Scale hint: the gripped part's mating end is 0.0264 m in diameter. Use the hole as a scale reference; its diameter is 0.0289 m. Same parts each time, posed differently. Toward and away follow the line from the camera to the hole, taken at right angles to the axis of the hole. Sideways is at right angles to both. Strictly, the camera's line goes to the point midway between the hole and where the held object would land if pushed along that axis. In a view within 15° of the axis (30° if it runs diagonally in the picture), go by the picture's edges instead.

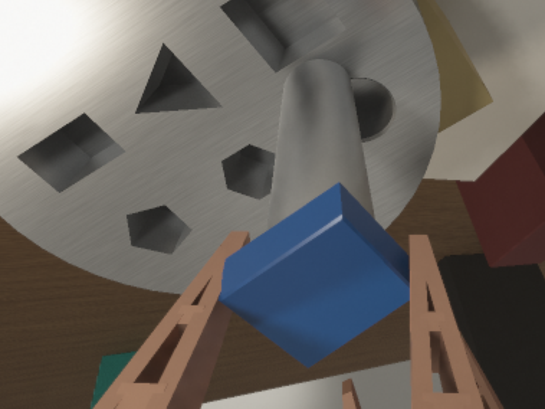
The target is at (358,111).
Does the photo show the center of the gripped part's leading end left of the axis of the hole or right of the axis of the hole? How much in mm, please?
Left, 16.7 mm
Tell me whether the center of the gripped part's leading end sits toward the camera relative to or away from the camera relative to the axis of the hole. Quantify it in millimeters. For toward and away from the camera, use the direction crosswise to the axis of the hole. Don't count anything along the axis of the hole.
Toward, 9.7 mm
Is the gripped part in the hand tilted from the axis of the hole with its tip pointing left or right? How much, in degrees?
Left, 7 degrees
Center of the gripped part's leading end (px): (318,89)

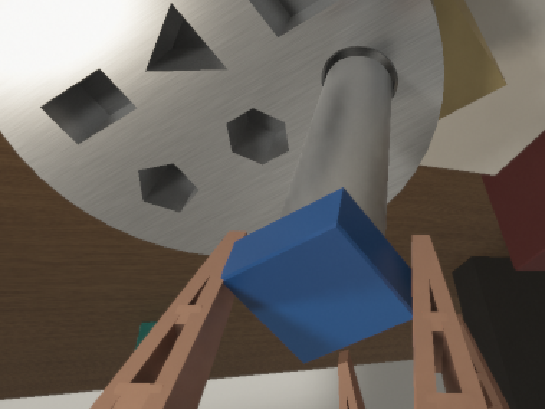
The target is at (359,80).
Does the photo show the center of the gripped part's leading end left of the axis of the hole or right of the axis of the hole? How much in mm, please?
0.0 mm
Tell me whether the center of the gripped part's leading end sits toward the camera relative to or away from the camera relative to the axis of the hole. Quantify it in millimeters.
0.0 mm
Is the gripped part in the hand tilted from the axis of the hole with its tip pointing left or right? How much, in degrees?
0 degrees
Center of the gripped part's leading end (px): (358,85)

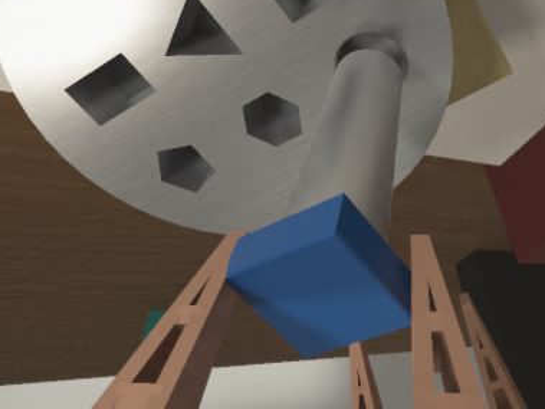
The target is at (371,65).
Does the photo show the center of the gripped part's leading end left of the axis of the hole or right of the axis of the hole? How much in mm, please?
0.0 mm
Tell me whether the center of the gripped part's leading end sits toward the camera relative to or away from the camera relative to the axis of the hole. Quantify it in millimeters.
Toward, 0.6 mm
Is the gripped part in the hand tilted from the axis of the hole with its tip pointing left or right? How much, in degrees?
Right, 2 degrees
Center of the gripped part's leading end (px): (369,78)

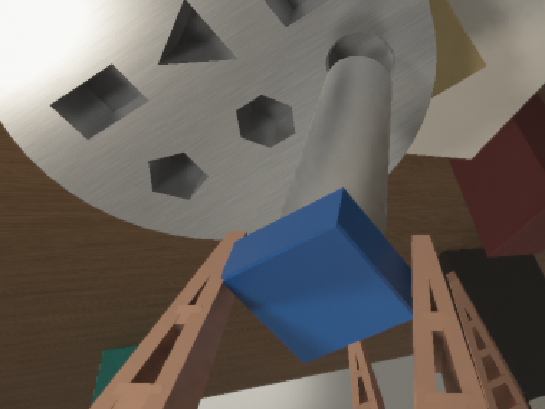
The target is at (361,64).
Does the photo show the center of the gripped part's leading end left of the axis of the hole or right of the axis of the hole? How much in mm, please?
Left, 0.8 mm
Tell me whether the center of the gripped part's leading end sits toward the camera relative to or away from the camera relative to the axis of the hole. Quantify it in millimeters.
Toward, 2.4 mm
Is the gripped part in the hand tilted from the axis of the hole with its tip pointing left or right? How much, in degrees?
Right, 5 degrees
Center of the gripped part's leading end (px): (358,85)

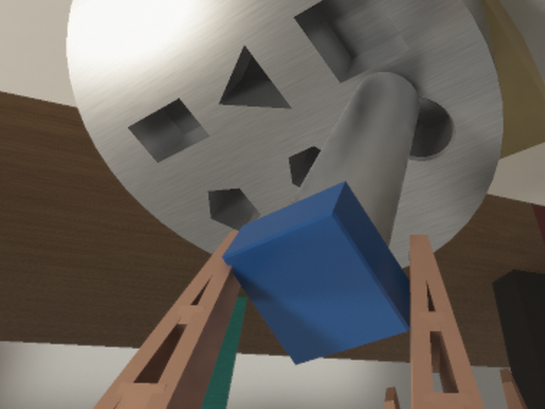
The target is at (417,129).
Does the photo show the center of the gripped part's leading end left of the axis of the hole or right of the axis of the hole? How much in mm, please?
Left, 14.1 mm
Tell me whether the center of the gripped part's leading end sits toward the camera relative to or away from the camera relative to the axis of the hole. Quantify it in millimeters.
Toward, 11.5 mm
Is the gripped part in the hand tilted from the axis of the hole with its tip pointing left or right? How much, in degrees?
Right, 3 degrees
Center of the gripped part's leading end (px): (386,102)

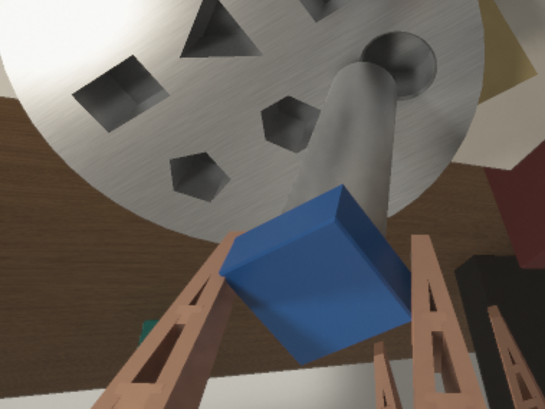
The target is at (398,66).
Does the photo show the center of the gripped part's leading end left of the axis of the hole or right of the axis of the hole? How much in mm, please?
Left, 12.4 mm
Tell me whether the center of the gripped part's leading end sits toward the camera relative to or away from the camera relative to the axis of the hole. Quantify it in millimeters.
Away, 10.6 mm
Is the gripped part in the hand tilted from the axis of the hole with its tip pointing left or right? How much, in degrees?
Right, 2 degrees
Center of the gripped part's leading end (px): (364,92)

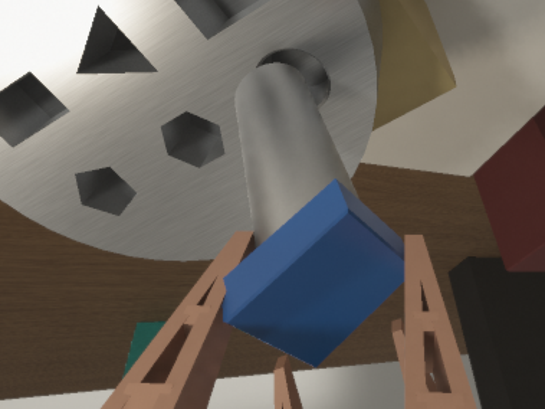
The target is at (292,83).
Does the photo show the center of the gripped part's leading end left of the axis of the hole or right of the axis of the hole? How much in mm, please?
Left, 5.1 mm
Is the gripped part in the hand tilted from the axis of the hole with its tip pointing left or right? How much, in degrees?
Left, 23 degrees
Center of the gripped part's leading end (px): (271,94)

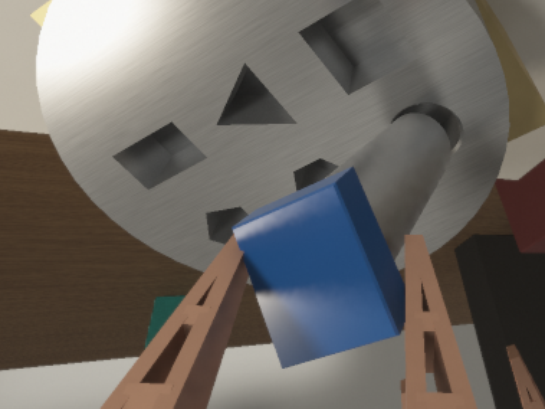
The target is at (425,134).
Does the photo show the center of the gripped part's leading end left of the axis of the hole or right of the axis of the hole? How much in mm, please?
Left, 3.6 mm
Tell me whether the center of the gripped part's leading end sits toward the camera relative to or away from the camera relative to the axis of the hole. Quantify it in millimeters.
Toward, 2.1 mm
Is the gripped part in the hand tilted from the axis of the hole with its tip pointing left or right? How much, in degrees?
Right, 17 degrees
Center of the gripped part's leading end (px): (417,147)
